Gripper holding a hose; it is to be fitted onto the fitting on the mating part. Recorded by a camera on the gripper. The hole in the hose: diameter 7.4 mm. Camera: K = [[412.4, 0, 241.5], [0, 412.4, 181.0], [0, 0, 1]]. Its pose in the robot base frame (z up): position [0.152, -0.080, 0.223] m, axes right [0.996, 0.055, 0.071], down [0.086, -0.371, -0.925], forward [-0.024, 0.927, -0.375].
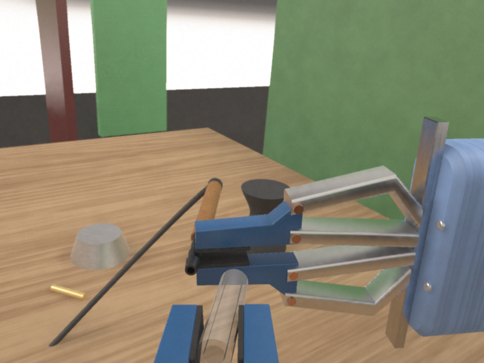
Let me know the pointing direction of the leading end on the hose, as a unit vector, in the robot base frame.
[0.07, 0.99, -0.10]

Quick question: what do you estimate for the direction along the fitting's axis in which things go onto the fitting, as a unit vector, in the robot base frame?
[-0.01, 1.00, -0.02]

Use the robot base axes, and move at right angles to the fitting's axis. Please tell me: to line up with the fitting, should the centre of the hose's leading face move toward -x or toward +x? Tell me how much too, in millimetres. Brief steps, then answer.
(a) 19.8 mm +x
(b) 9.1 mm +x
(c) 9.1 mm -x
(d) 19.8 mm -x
Move to the right ≈ -20.0 mm, along [0.99, 0.01, -0.12]
Move further from the camera ≈ 0.2 mm, along [-0.12, -0.02, -0.99]
x: -20.0 × 0.99 + 0.2 × -0.12 = -19.8 mm
=> d

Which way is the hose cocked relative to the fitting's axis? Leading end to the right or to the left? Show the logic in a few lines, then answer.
Leading end at (234, 281)
30 mm back along its center line: (223, 321)
If it were straight, that would be at (229, 327)
The difference has a component of 7.5 px to the left
At about 2.67 px/mm, that's 7.5 / 2.67 = 2.8 mm
Its tail end leans asin(2.8 / 30) = 5° that way, so its leading end points to the right
=> right

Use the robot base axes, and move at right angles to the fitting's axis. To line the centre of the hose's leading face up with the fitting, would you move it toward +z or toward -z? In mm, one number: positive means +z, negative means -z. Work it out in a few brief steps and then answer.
Move to the right ≈ -20.0 mm, along [0.99, 0.01, -0.12]
Move further from the camera ≈ 0.2 mm, along [-0.12, -0.02, -0.99]
z: -20.0 × -0.12 + 0.2 × -0.99 = 2.2 mm
=> 2.2

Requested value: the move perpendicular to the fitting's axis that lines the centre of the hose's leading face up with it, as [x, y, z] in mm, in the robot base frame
[-19.9, -0.2, 2.1]

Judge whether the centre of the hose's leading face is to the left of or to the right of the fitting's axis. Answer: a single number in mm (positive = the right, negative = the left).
20.0

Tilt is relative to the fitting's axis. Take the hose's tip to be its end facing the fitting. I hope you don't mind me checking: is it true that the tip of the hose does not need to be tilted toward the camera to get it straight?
No

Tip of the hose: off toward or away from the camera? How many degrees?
Away, 4°
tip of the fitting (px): (190, 270)
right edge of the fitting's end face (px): (196, 271)
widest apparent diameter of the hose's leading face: 28 px
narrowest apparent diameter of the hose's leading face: 24 px
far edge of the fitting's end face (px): (189, 275)
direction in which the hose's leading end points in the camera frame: [0.12, -0.27, 0.95]
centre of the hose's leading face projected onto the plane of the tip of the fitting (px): (234, 278)
